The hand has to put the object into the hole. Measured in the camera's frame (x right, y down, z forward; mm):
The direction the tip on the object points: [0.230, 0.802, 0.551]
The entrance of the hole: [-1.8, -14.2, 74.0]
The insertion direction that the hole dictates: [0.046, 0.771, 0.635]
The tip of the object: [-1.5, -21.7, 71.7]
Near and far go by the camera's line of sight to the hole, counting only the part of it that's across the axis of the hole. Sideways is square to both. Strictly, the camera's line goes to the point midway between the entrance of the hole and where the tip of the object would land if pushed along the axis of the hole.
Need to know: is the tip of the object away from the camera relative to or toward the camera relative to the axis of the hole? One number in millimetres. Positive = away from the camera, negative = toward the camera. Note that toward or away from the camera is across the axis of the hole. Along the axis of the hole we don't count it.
2.9
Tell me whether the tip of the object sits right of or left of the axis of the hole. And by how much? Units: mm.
right, 0.8 mm
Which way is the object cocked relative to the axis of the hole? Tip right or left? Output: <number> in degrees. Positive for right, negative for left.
10
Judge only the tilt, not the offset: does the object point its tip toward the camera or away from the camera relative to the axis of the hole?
toward
